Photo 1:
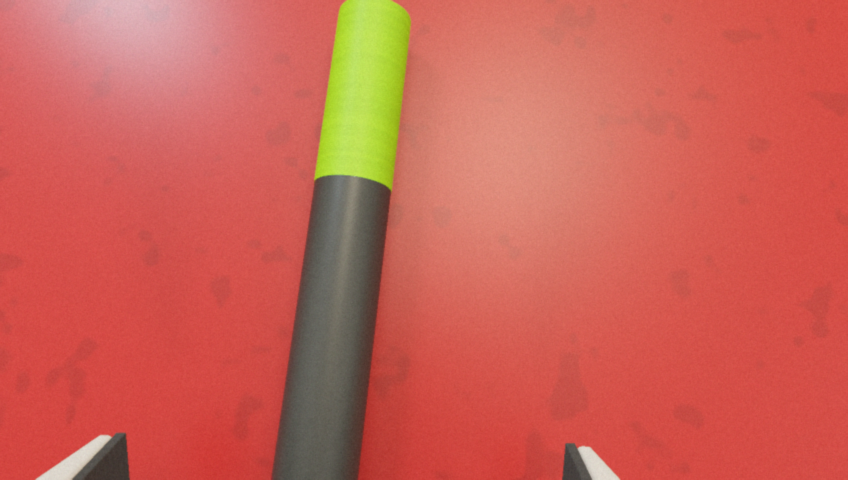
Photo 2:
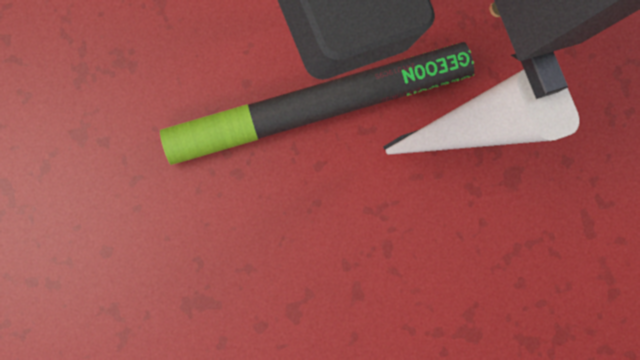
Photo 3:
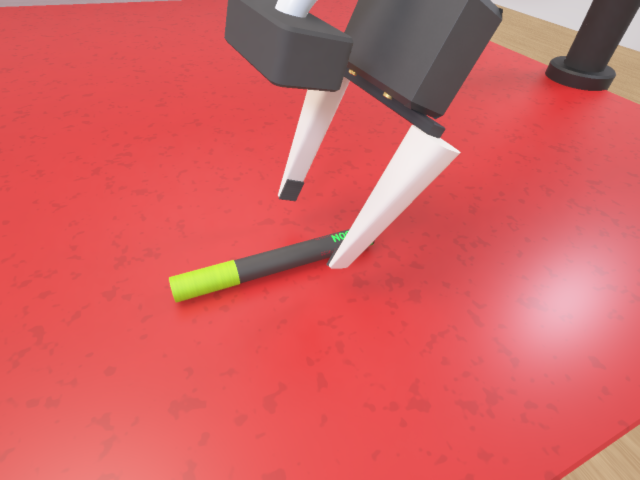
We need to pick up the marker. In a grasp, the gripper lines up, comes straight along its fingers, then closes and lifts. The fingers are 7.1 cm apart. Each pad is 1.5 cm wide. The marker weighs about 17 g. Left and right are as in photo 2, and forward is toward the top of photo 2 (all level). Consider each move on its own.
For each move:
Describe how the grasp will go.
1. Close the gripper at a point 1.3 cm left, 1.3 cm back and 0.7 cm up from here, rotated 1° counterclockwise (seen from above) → The fingers miss it, and close on air.
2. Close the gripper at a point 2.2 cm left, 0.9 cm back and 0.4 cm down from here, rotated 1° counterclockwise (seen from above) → It slips out as the fingers close.
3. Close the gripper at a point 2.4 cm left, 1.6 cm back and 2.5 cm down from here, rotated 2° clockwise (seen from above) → A finger hits the table on the way in.
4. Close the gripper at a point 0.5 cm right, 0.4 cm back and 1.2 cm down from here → It's held firmly, and lifts cleanly.
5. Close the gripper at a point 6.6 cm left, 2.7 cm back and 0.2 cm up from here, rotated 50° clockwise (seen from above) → The fingers miss it, and close on air.
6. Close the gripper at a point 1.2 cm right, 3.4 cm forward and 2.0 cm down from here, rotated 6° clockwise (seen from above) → A finger hits the marker on the way in.
